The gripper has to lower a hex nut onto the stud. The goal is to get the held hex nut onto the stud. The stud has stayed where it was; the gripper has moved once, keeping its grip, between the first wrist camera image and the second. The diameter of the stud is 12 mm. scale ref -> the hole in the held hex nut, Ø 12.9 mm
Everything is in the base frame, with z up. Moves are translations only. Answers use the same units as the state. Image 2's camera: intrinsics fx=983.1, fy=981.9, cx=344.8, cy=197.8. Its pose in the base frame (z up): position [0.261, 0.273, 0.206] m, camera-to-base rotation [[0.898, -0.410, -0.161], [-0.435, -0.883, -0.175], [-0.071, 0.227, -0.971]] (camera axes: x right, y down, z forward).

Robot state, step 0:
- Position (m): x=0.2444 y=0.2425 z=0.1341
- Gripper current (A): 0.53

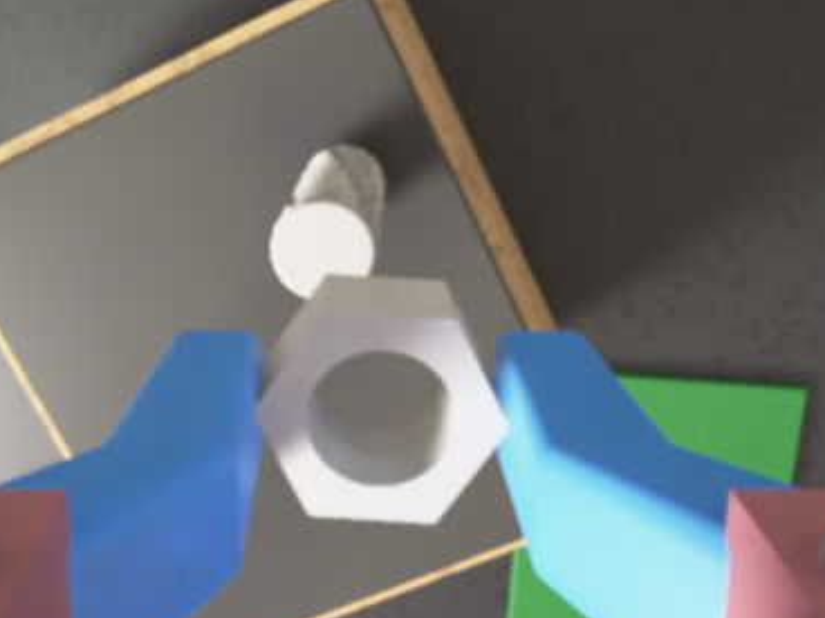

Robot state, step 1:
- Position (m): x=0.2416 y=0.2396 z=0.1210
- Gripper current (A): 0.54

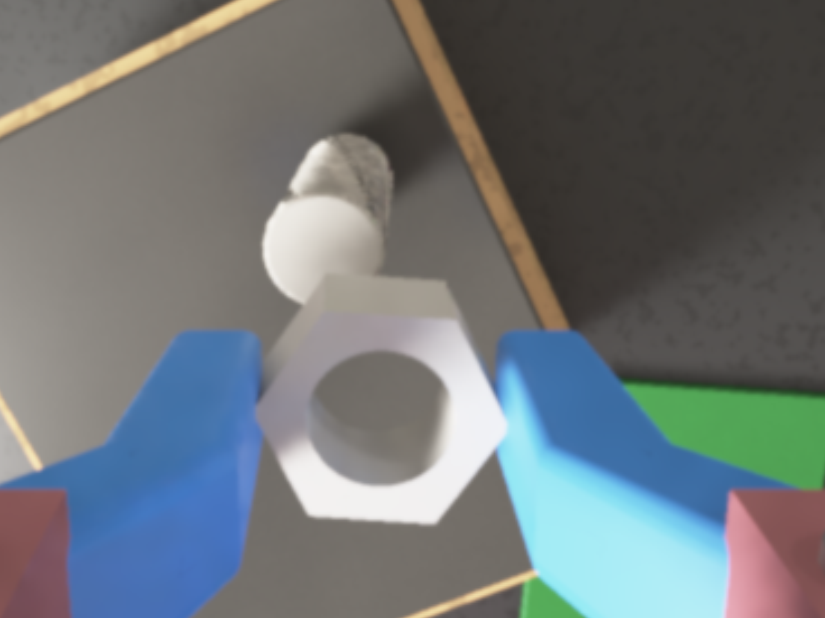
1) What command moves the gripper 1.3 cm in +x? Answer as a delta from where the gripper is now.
x=0.0130 y=0.0000 z=0.0000
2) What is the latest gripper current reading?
0.54 A
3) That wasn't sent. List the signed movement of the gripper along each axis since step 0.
x=-0.0028 y=-0.0029 z=-0.0131
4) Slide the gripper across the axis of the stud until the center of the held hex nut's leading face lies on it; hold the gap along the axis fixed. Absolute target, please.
x=0.2415 y=0.2518 z=0.1210
